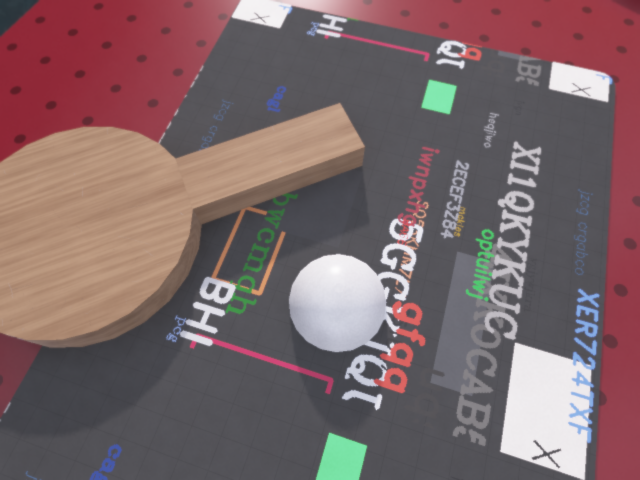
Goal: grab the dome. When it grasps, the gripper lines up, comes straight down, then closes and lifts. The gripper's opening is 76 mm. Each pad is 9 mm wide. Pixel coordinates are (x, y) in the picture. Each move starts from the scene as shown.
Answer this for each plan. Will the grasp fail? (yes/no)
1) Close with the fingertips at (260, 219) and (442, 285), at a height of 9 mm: yes
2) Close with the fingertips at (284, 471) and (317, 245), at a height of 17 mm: yes
